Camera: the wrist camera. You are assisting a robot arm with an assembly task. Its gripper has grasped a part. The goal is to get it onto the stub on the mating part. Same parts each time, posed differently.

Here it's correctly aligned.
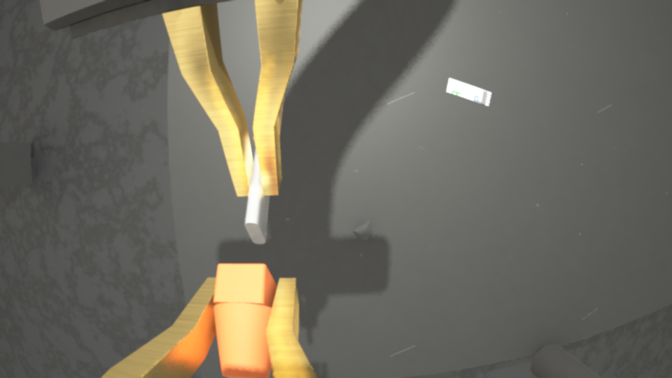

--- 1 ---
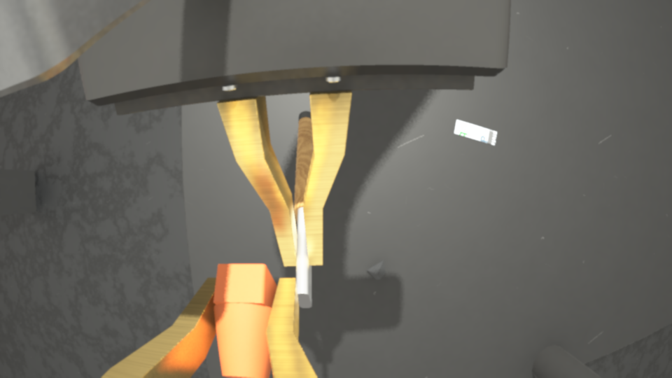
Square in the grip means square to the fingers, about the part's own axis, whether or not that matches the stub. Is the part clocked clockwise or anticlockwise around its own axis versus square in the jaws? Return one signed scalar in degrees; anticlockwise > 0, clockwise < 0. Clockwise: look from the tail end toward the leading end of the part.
0.0

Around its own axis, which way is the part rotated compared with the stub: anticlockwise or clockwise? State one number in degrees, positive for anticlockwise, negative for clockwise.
-0.5

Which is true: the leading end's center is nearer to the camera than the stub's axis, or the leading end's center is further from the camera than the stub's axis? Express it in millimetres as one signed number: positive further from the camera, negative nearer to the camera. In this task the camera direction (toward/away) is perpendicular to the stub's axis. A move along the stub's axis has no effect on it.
-23.5
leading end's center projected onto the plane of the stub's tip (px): [251, 275]

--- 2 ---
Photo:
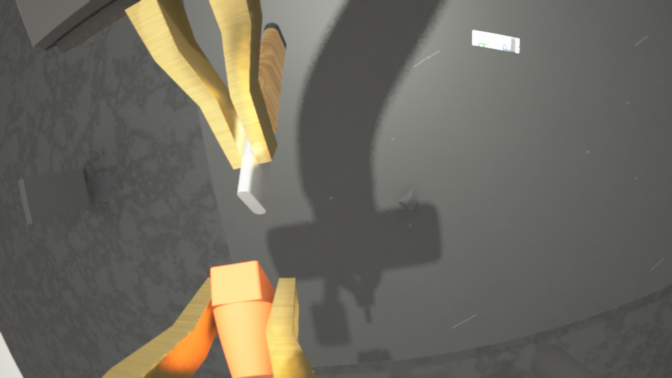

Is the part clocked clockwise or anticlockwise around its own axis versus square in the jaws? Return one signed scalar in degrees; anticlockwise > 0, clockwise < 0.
0.2

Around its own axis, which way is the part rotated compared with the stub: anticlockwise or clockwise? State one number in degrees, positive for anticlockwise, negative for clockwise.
-13.1

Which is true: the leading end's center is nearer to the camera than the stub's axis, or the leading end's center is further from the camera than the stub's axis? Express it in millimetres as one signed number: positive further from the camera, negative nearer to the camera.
7.7
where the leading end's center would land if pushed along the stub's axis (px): [250, 212]

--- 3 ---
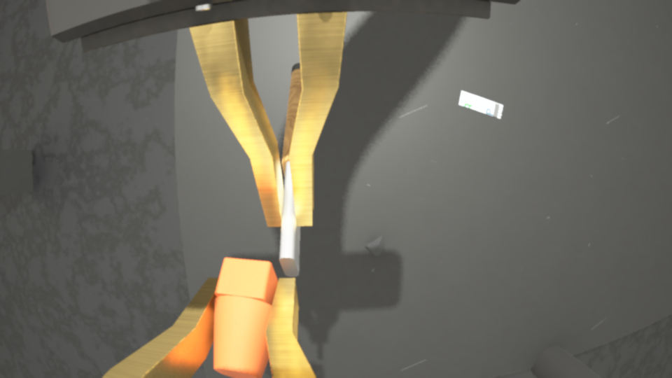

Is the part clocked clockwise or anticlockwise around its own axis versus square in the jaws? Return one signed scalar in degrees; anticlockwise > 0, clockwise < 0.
-0.2

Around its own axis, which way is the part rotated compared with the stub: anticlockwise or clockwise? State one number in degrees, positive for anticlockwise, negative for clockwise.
-0.1

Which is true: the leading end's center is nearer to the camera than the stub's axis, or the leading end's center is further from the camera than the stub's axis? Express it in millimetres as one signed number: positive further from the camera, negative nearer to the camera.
2.4
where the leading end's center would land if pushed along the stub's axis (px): [257, 267]

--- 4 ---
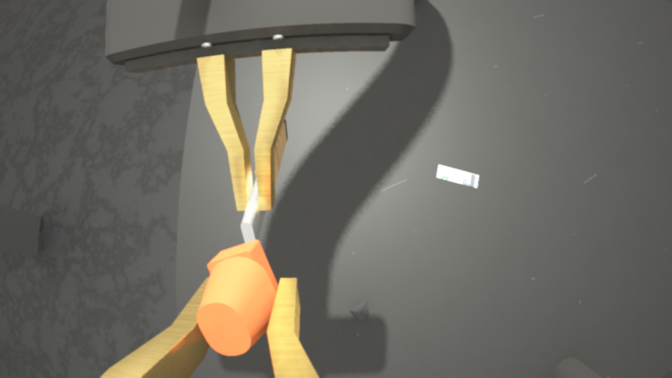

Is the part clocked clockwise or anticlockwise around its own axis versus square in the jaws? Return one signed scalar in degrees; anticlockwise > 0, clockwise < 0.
17.4

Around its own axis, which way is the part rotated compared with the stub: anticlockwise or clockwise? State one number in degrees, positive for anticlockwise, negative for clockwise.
18.0

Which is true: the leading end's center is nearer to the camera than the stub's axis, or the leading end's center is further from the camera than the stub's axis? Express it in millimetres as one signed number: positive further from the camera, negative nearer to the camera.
-9.0
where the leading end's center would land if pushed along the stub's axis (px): [265, 226]

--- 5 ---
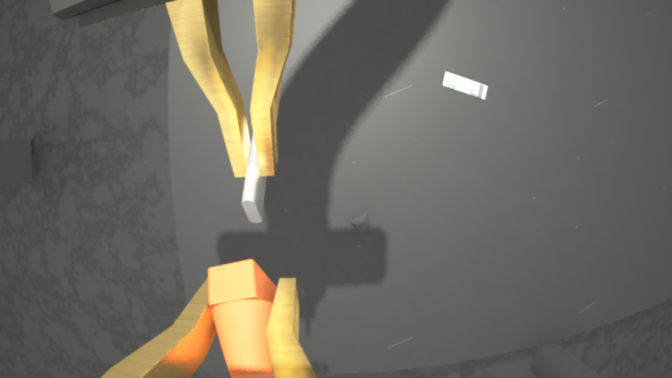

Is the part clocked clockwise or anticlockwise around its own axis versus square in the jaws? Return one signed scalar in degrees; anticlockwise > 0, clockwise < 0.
6.7

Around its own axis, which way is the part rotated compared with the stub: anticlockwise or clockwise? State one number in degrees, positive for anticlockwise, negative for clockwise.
6.5

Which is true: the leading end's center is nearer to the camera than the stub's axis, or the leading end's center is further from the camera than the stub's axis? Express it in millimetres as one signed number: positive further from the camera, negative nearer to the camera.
-0.1
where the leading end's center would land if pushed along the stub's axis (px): [251, 212]
